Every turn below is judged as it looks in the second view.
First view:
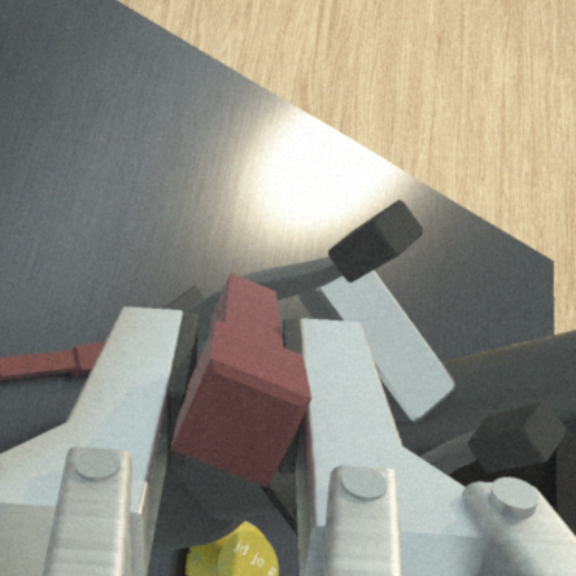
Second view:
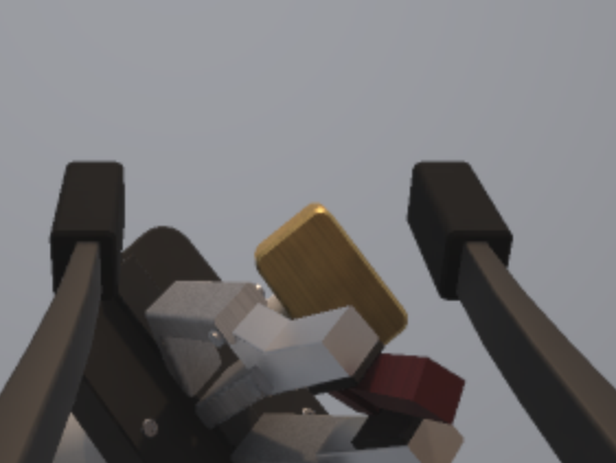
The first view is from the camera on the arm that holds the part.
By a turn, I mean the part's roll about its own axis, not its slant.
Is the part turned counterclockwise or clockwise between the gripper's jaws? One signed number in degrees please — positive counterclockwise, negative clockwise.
19
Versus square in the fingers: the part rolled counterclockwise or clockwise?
Counterclockwise
